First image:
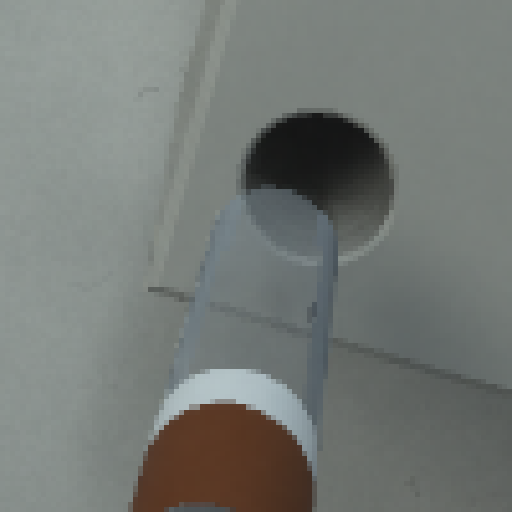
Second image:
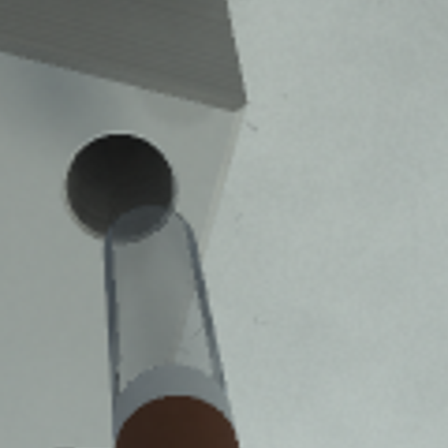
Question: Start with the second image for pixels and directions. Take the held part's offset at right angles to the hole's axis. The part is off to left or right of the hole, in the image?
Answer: Right
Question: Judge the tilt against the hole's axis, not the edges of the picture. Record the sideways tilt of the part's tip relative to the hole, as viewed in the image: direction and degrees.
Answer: Left, 3°
